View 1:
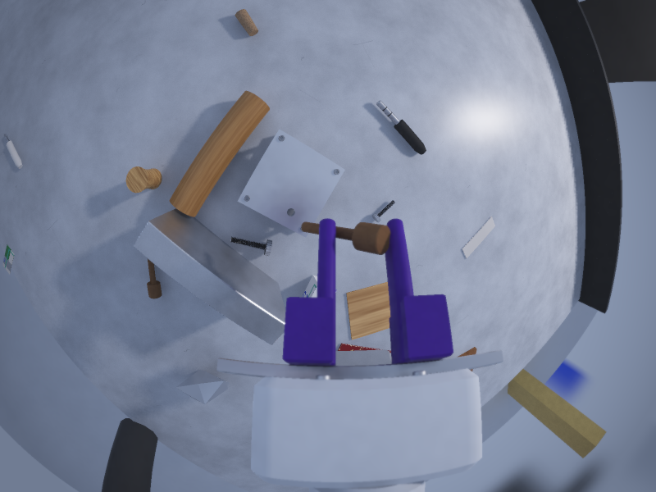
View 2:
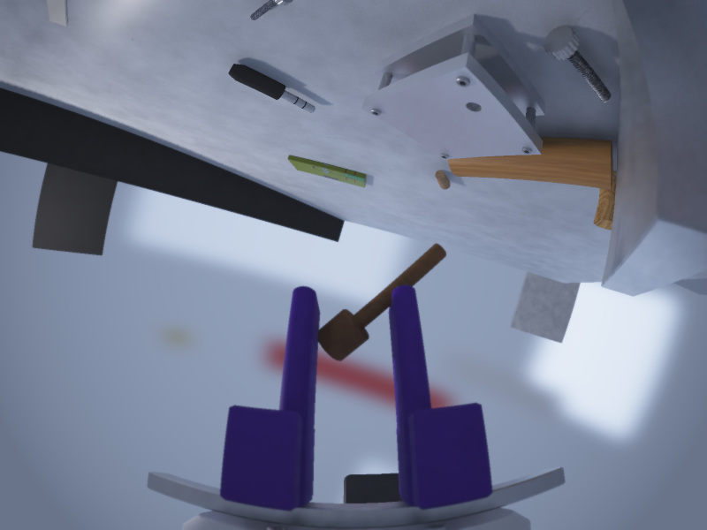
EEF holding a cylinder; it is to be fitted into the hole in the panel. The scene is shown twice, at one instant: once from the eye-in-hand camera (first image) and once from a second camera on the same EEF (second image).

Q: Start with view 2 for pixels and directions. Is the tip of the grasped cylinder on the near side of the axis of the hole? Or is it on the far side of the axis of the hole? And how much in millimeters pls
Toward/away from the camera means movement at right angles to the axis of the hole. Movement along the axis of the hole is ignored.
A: Near side, 1 mm

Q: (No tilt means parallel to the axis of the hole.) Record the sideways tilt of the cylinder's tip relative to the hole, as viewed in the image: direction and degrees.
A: Right, 31°

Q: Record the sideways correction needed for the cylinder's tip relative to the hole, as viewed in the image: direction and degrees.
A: Left, 31°
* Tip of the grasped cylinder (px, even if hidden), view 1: [304, 226]
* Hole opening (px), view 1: [291, 212]
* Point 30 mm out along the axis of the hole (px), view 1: [296, 218]
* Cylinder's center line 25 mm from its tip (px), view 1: [337, 232]
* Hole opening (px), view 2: [473, 107]
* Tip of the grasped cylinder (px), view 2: [441, 248]
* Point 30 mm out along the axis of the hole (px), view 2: [460, 173]
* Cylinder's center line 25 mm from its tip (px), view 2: [388, 296]
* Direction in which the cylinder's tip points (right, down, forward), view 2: [0.75, -0.66, -0.04]
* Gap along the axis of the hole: 59 mm
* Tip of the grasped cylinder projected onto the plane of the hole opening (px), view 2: [474, 106]
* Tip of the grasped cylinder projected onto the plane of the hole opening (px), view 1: [290, 213]

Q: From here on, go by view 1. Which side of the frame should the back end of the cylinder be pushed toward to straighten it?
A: Left

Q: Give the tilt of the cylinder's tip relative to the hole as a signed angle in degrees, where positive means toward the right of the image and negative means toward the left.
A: -32°
